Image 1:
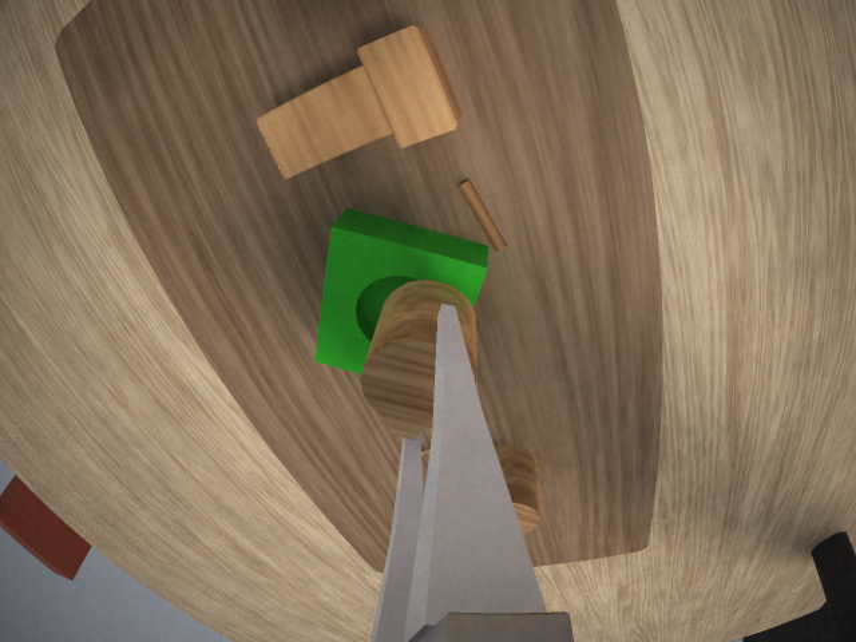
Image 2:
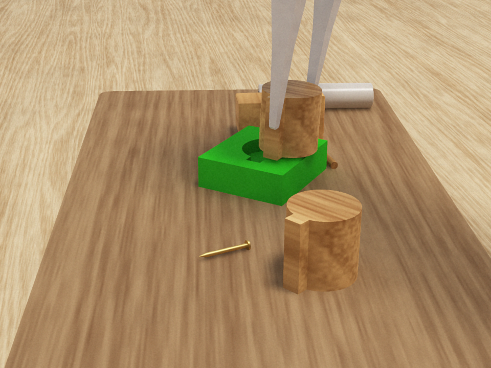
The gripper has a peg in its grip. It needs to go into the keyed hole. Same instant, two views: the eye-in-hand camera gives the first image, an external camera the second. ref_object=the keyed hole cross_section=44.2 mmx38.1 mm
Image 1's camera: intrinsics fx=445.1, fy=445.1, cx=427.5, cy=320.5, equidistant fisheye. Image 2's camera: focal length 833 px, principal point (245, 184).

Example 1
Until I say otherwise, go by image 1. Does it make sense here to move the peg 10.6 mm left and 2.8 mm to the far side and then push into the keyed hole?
Not yet. Tilt the peg's back end 2° left, pivoting on its leading end. Then make that move, and guide it straight in.
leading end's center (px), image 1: (428, 322)
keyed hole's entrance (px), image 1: (401, 317)
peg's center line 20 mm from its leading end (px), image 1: (423, 353)
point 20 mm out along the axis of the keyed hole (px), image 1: (392, 347)
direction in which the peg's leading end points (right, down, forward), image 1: [0.08, -0.55, 0.83]
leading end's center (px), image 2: (288, 146)
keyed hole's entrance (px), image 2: (271, 148)
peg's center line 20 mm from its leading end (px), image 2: (290, 117)
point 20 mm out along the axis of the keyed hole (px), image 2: (271, 119)
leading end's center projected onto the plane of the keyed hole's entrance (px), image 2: (287, 150)
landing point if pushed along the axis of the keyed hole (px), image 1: (428, 319)
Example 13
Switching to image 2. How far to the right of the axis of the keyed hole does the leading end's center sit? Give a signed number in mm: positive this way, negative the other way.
+10.8
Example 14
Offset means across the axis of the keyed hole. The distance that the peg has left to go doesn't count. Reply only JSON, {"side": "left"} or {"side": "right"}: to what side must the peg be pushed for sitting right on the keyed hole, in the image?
{"side": "left"}
